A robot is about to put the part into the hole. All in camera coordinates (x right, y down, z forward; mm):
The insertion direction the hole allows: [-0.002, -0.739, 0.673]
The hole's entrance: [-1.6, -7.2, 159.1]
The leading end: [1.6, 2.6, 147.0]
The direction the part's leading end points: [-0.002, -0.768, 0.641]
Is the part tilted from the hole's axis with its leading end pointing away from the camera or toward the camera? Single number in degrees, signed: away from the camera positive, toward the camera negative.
-2
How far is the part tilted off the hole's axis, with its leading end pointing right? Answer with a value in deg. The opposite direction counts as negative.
0
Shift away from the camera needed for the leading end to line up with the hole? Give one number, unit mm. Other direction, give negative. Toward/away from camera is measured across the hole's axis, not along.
2.4
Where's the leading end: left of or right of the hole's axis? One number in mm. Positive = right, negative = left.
3.1
